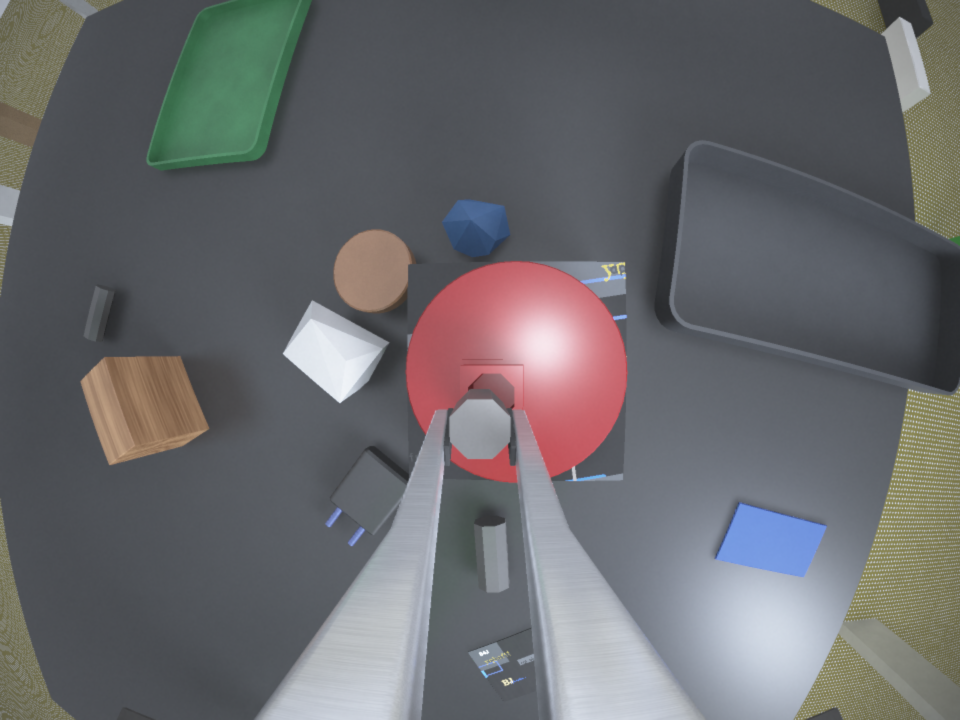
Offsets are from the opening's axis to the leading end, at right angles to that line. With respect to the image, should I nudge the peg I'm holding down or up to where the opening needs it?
up
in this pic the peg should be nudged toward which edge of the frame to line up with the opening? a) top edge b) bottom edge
a
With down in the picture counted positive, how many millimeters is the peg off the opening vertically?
6 mm
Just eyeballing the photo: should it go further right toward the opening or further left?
It should go further right.
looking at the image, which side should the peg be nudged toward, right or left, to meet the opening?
right
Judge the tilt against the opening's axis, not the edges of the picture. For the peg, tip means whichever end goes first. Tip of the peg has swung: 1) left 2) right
1
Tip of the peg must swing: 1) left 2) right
2
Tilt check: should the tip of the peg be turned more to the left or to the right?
right
